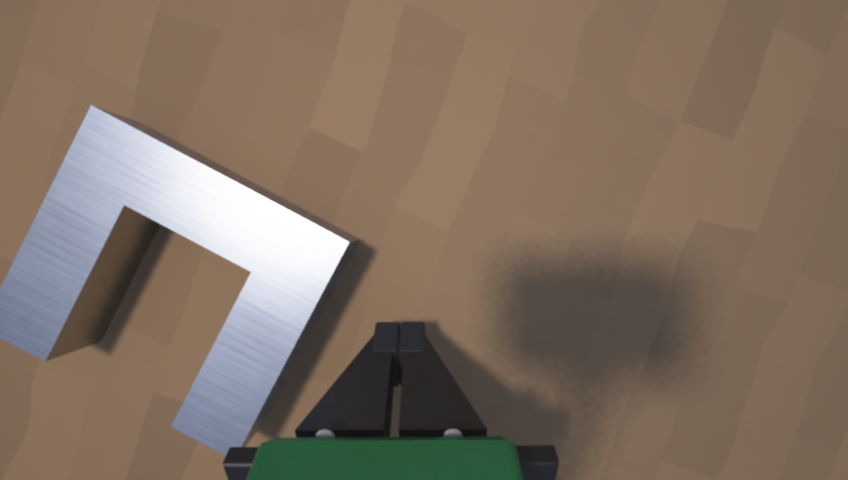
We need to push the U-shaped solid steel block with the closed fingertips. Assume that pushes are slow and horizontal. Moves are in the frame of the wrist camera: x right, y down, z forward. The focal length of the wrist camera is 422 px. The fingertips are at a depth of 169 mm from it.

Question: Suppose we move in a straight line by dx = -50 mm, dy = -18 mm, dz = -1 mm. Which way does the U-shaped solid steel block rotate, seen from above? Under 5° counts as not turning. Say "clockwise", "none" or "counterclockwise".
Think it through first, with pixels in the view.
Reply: The push goes from (400, 338) to (275, 294).
In the view, it goes mostly left.
The center of mass is at (192, 264).
The push's line passes through the center of mass.
Pushing left, through the center of mass, slides it with almost no turn.
Answer: none
